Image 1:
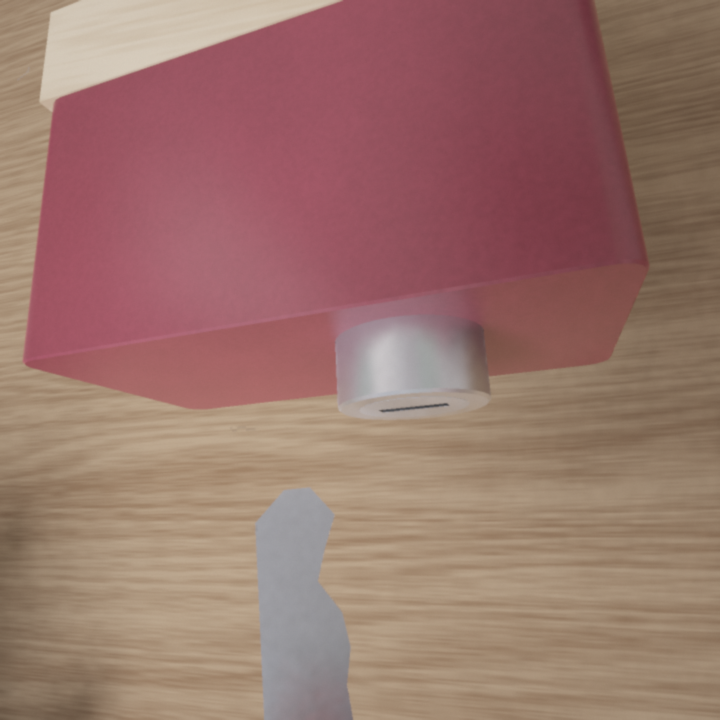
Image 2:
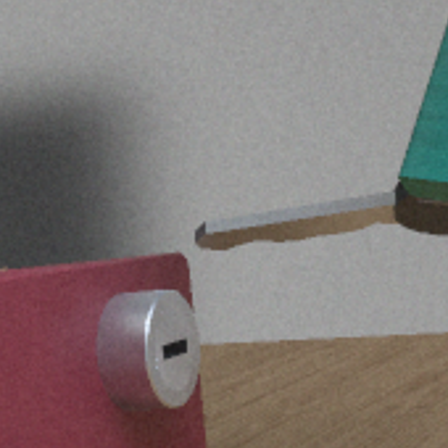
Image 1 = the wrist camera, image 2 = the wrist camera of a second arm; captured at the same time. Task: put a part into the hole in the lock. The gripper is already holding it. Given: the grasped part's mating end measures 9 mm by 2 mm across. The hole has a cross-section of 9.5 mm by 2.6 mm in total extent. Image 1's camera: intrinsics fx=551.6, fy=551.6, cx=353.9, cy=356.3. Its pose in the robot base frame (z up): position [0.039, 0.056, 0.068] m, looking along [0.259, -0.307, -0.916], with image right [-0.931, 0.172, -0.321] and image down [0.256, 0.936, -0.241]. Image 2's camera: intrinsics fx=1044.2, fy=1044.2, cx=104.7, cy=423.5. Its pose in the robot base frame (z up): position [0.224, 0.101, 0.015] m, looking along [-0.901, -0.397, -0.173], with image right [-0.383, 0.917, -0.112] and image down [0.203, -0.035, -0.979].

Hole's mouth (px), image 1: x=414, y=407
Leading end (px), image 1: x=297, y=489
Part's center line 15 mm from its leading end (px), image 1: x=308, y=646
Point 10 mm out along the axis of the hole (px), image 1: x=419, y=482
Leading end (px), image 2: x=198, y=240
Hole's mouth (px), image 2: x=175, y=349
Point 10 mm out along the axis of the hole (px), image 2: x=227, y=346
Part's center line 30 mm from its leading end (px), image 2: x=389, y=210
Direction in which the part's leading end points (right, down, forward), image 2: [-0.89, 0.06, 0.45]
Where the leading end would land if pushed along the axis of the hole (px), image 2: x=138, y=246
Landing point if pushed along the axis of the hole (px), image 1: x=295, y=390
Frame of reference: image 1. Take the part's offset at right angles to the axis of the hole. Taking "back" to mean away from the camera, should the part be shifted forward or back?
back
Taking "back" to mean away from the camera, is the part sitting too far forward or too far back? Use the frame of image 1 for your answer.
too far forward
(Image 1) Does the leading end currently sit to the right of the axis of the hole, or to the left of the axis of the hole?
Left
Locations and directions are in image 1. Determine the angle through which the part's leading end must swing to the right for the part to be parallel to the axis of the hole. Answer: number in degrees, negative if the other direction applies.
4
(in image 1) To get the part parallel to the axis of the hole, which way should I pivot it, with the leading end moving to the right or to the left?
Right
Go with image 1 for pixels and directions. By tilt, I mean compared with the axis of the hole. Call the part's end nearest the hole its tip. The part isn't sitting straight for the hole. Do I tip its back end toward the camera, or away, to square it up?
Away
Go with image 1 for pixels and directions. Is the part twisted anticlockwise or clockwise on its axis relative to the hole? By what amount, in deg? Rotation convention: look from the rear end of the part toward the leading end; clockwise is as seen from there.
Clockwise, 22°
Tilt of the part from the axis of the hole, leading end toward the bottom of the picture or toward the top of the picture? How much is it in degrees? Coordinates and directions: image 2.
Down, 3°
